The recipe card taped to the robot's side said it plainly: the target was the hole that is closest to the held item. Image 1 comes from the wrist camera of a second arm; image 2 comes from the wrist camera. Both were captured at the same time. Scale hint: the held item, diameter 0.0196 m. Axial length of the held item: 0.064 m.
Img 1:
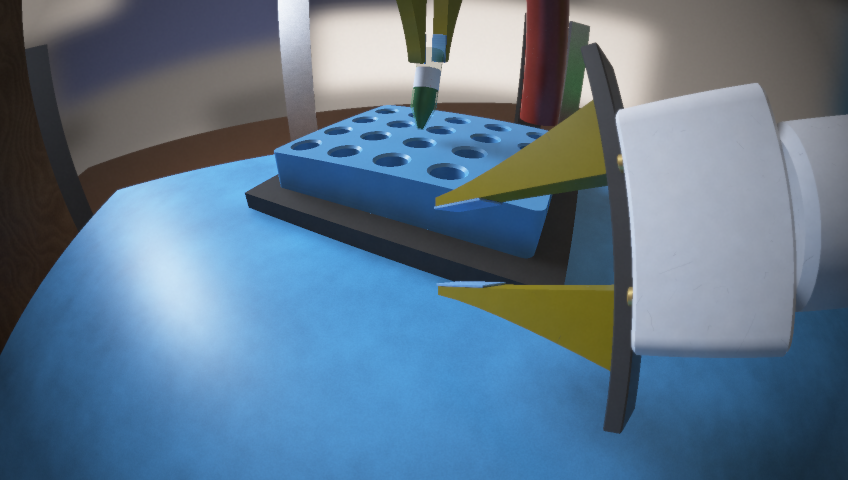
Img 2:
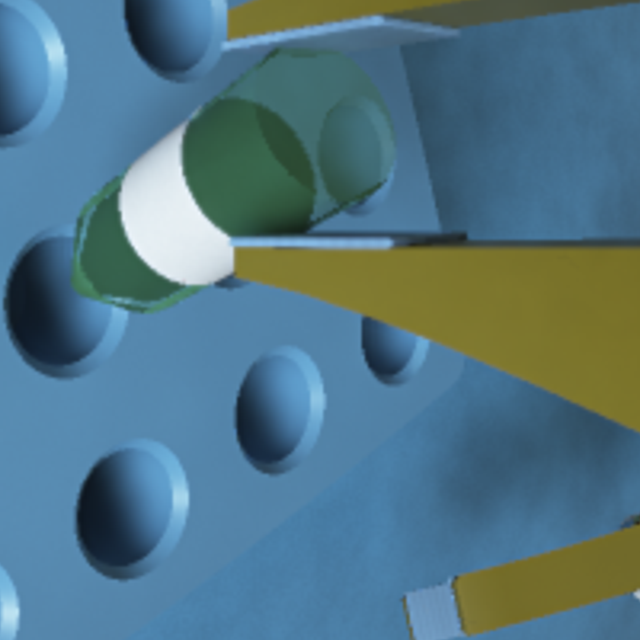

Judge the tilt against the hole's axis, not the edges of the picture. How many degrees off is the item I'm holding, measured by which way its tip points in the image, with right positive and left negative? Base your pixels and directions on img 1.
-7°

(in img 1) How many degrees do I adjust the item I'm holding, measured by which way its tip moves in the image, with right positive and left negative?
7°

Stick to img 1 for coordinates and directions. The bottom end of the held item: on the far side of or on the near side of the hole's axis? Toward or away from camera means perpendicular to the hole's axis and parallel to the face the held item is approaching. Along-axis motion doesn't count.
Far side

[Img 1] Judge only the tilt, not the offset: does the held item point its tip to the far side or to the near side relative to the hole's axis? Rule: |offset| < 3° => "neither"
Near side
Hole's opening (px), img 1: [419, 142]
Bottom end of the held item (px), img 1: [420, 129]
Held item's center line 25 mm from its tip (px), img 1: [424, 97]
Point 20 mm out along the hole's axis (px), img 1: [419, 117]
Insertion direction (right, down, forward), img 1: [-0.02, 0.81, 0.58]
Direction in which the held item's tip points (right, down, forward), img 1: [-0.13, 0.96, 0.26]
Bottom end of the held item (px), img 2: [85, 281]
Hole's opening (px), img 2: [69, 301]
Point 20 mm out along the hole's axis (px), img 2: [147, 308]
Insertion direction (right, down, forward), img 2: [-0.67, 0.07, 0.74]
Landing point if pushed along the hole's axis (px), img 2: [52, 279]
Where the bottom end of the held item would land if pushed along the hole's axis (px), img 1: [420, 140]

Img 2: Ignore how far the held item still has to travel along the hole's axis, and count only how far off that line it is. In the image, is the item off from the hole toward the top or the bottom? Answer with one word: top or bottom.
top

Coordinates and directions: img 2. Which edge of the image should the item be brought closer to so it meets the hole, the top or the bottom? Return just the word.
bottom

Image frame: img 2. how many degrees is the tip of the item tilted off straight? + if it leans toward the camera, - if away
-13°

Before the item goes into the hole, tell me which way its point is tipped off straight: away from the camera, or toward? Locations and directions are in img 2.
Away
